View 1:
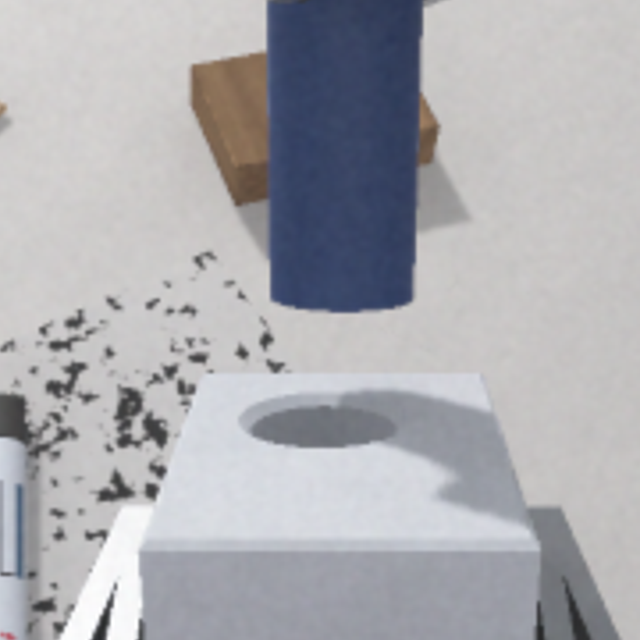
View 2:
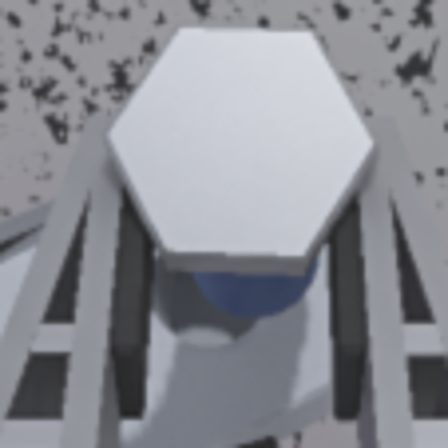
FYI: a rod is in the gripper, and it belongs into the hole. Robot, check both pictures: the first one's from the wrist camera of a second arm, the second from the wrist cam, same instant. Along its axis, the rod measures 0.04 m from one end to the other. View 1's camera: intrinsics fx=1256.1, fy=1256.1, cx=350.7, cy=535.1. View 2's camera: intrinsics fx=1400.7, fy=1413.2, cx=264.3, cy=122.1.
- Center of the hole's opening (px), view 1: (323, 418)
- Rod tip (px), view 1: (341, 297)
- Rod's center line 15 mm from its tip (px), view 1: (343, 123)
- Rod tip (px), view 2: (254, 253)
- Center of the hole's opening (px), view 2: (208, 282)
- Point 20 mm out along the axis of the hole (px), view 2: (188, 243)
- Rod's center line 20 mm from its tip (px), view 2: (248, 205)
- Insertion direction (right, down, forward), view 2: [0.06, 0.29, 0.96]
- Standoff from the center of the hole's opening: 9.7 mm
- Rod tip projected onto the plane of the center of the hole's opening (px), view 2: (260, 271)
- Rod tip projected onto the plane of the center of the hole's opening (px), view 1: (342, 399)
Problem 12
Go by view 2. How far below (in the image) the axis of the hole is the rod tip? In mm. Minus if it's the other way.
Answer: -1.1
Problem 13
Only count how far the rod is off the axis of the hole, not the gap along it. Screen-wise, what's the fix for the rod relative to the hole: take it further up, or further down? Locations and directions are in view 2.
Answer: Take it further down on the screen.
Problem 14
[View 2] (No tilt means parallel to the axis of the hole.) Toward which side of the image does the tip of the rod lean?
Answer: Left
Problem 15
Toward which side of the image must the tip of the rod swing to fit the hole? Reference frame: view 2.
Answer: Right
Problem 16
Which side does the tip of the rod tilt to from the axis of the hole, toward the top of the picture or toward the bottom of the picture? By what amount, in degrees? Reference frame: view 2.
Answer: 0°
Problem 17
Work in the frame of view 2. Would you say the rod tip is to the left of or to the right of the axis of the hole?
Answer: Right
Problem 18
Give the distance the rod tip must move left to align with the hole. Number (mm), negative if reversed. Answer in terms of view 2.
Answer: 5.6
